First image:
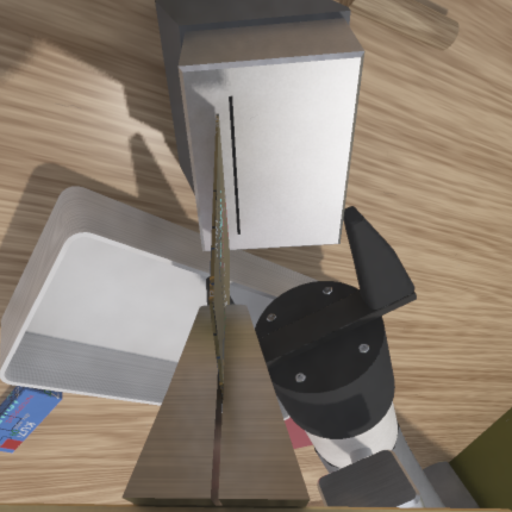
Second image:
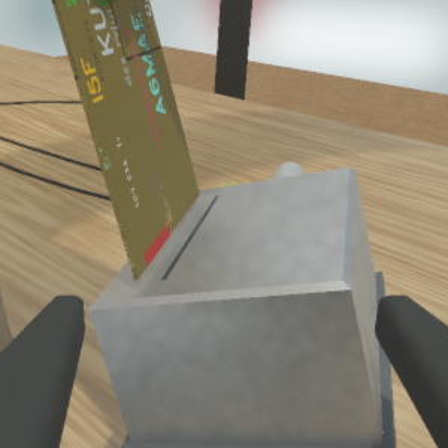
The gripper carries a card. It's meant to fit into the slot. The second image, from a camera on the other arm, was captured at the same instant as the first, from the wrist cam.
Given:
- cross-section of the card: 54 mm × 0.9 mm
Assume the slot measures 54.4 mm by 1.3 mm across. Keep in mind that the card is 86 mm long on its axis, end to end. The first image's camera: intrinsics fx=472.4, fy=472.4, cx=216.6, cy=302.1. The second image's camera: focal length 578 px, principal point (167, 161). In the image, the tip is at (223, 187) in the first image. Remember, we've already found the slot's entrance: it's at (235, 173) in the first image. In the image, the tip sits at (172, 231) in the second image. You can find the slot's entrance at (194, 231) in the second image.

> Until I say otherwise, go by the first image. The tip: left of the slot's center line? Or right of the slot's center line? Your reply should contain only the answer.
Left

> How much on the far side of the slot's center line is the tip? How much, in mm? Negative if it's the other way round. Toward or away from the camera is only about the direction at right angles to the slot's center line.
4.4

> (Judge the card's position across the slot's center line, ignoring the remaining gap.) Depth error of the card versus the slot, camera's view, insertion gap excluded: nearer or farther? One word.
farther

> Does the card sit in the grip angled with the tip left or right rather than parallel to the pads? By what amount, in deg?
Left, 2°
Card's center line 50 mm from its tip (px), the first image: (222, 280)
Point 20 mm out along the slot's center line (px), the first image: (235, 204)
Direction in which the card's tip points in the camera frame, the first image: [0.01, -0.71, 0.71]
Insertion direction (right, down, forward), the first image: [0.01, -0.71, 0.71]
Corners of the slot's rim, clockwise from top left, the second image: (214, 197), (218, 196), (167, 277), (162, 277)
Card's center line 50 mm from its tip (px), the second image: (121, 44)
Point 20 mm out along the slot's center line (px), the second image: (176, 160)
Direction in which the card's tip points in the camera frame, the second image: [0.25, 0.94, 0.22]
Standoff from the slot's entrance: 2.3 mm
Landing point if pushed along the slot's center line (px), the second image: (174, 239)
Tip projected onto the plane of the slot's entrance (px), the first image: (223, 184)
